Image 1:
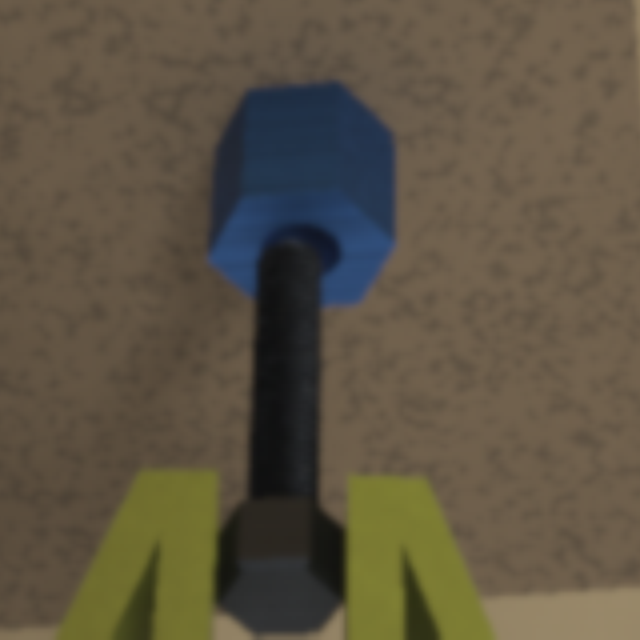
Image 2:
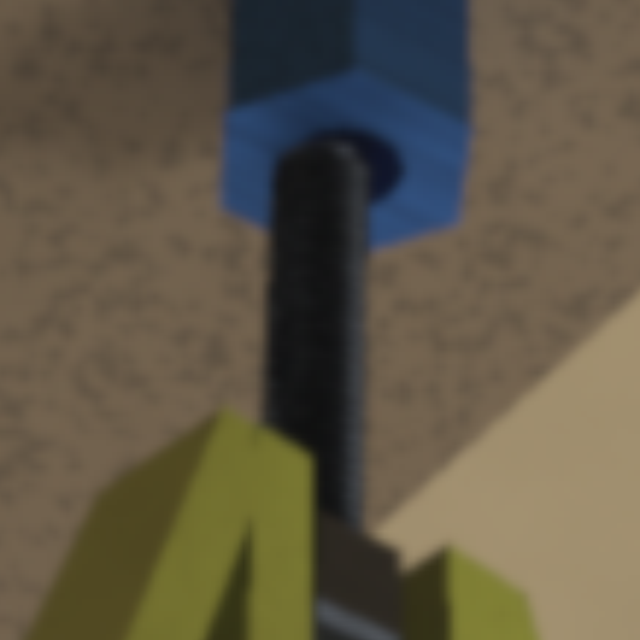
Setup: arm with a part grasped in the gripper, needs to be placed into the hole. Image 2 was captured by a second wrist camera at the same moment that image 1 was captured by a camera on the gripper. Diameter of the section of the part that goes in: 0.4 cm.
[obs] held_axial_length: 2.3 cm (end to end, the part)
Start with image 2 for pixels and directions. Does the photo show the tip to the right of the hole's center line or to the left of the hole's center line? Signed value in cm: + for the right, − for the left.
-0.10
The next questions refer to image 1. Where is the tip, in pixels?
(289, 262)
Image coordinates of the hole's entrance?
(301, 252)
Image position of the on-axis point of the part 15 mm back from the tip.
(283, 477)
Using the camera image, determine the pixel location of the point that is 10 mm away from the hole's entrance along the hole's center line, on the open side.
(298, 391)
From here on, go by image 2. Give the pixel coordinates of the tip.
(320, 172)
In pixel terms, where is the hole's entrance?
(344, 169)
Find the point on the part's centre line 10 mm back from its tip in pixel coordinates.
(314, 376)
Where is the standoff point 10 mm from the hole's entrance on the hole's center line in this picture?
(340, 373)
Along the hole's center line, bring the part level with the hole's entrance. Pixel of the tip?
(320, 169)
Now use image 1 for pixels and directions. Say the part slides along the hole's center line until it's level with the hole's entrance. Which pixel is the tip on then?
(289, 260)
